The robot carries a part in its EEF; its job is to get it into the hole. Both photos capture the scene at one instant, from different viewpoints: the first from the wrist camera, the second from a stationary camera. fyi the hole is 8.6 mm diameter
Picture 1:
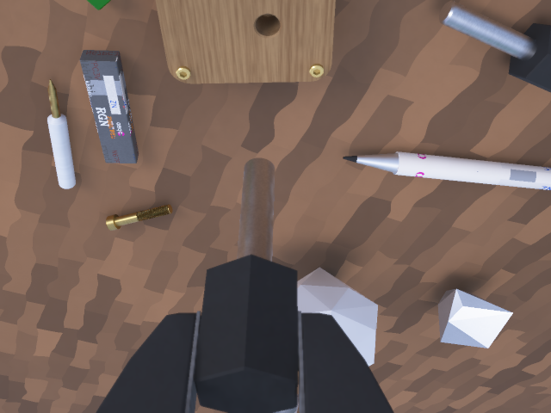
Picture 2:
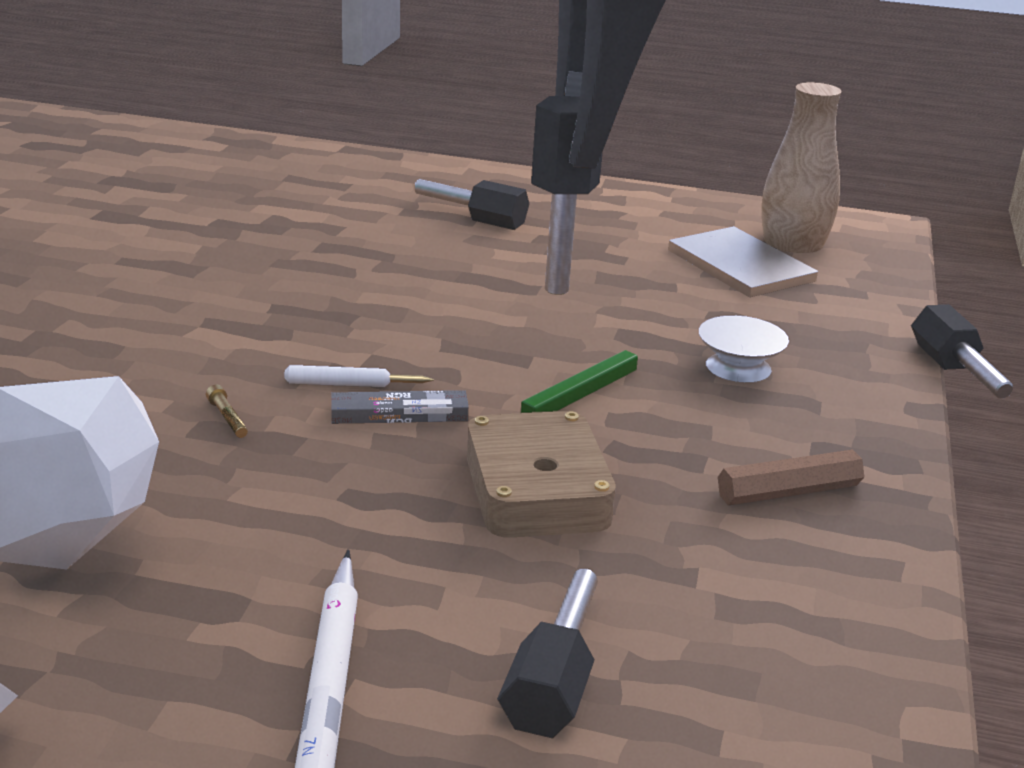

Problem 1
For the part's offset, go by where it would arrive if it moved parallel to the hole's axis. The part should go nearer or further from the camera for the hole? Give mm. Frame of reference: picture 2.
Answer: Nearer, 2 mm.

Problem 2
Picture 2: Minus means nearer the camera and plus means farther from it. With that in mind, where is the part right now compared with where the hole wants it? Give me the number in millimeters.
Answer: +2 mm
